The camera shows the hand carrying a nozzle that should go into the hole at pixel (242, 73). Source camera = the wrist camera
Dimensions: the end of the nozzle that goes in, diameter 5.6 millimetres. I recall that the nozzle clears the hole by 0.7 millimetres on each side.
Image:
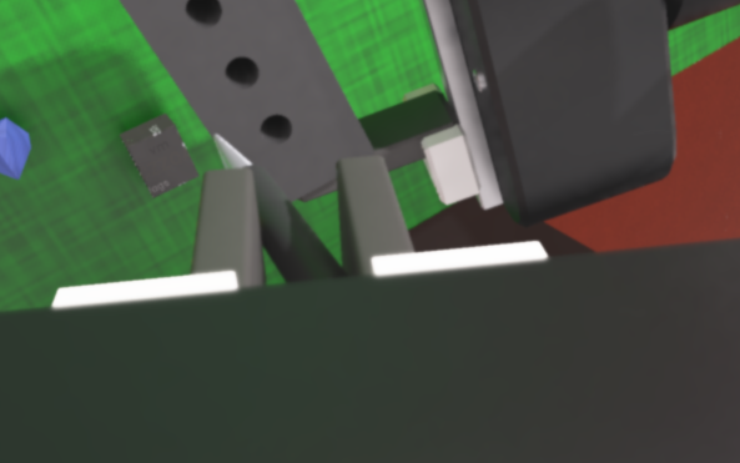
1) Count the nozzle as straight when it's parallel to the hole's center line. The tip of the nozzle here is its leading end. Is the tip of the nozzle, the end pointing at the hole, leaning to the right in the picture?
No
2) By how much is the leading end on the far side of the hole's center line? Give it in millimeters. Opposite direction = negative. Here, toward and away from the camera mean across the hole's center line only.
6.5
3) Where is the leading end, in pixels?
(216, 137)
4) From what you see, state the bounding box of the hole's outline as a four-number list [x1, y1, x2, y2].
[225, 56, 258, 89]
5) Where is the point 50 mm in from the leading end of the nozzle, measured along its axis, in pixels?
(306, 265)
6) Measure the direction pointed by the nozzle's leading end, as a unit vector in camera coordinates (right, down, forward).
[-0.39, -0.46, 0.79]
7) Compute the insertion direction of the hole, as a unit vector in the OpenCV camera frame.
[-0.22, -0.52, 0.83]
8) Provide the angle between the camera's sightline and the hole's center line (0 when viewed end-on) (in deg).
20°
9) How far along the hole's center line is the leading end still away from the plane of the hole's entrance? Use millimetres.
13.6 mm
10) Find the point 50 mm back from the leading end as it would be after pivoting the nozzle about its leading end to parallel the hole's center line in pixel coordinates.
(242, 285)
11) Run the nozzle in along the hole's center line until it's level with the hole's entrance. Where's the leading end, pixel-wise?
(211, 110)
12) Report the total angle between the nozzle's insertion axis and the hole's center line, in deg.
11°
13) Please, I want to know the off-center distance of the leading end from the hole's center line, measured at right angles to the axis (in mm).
10.3 mm
